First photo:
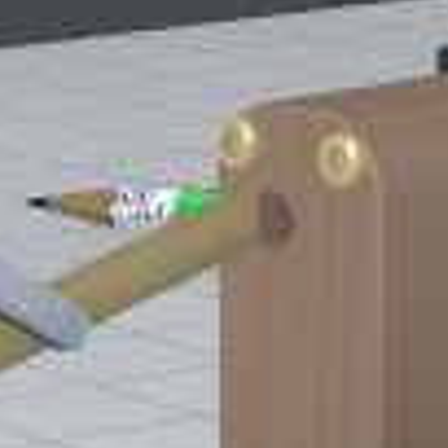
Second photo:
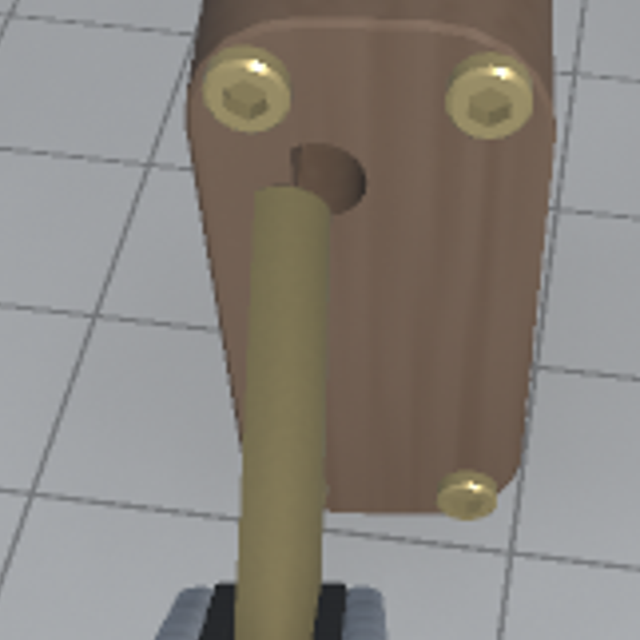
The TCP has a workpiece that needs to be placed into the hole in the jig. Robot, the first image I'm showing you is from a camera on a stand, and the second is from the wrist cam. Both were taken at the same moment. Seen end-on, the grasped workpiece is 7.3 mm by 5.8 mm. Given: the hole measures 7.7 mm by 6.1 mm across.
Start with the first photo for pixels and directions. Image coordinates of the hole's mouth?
(272, 220)
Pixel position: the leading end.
(238, 222)
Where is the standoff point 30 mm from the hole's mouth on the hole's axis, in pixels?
(90, 254)
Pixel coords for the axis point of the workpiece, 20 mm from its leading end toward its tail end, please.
(123, 278)
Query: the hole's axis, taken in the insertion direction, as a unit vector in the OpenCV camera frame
[0.79, -0.16, 0.59]
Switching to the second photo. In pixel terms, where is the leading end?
(285, 209)
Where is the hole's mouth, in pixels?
(320, 180)
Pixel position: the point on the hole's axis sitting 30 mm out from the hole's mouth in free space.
(292, 476)
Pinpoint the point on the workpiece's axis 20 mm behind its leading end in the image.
(277, 434)
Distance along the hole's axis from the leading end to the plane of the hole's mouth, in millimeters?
3.4 mm
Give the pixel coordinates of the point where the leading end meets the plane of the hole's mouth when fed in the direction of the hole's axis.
(288, 180)
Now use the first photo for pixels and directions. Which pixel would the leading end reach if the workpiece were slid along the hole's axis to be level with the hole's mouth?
(258, 218)
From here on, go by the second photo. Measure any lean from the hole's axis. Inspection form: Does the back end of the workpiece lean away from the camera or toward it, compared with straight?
The back end leans 12° away from the camera.
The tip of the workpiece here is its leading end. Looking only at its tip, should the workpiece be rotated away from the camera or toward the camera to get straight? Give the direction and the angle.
Away from the camera, 12°
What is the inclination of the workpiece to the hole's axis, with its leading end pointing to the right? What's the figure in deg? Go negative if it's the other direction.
-3
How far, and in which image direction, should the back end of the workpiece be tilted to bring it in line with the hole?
3° to the left
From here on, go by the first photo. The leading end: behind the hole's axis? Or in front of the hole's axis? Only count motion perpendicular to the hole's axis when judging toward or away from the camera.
Behind
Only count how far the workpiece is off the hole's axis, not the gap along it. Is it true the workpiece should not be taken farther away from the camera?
Yes
